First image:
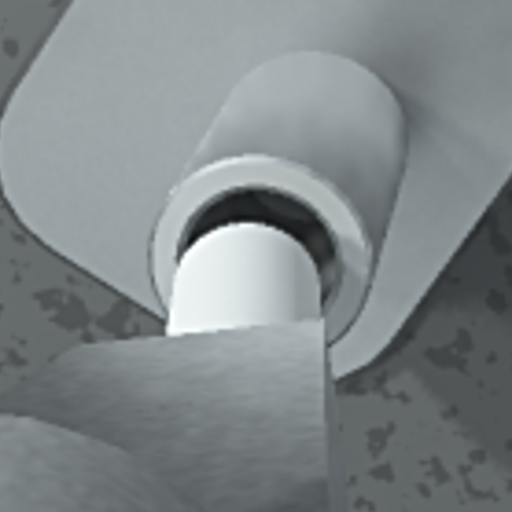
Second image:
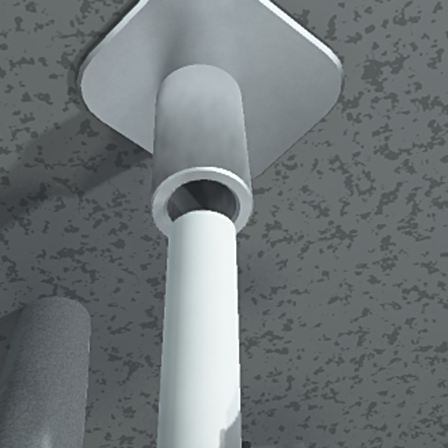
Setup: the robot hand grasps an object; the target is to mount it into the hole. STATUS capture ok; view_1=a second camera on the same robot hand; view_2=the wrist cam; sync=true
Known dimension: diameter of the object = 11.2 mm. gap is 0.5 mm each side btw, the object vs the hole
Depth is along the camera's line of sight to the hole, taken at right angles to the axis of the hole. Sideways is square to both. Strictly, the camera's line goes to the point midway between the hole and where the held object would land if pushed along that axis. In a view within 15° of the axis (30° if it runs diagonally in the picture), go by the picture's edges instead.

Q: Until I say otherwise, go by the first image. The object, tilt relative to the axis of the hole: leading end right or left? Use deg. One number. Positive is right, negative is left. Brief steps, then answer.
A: Leading end at (247, 287)
10 mm back along its center line: (244, 337)
If it were straight, that would be at (225, 336)
The difference has a component of 18.7 px right
At about 13.72 px/mm, that's 18.7 / 13.72 = 1.4 mm
Its back end leans asin(1.4 / 10) = 8° that way, so its leading end points left
=> -8

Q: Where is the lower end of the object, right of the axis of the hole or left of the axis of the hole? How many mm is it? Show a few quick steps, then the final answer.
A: Leading end at (247, 287), hole at (259, 264)
Gap along the axis ≈ 4.8 mm
Pushed straight in, it lands at (256, 265)
Its miss has a component of 2.2 px left
Scale that way ≈ 12.59 px/mm
Offset = 2.2 / 12.59 = 0.2 mm
=> 0.2 mm left
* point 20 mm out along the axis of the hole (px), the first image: (215, 363)
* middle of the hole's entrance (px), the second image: (201, 209)
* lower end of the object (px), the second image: (202, 228)
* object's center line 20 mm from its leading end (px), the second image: (200, 339)
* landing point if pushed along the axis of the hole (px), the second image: (201, 208)
